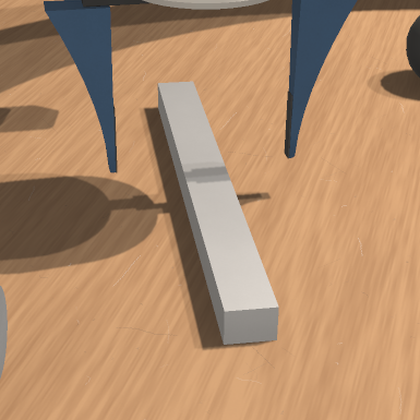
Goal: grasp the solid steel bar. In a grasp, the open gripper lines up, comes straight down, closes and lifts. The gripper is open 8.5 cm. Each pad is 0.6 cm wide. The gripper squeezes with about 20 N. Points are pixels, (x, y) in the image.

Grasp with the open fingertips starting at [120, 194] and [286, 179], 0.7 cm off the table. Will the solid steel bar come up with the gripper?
Yes.
